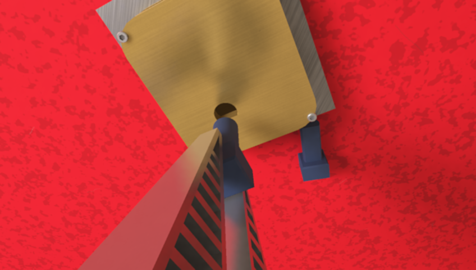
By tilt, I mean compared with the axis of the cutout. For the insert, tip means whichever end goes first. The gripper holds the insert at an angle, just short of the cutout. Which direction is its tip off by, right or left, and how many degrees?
Left, 2 degrees
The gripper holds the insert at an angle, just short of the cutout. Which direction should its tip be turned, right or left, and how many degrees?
Right, 2 degrees
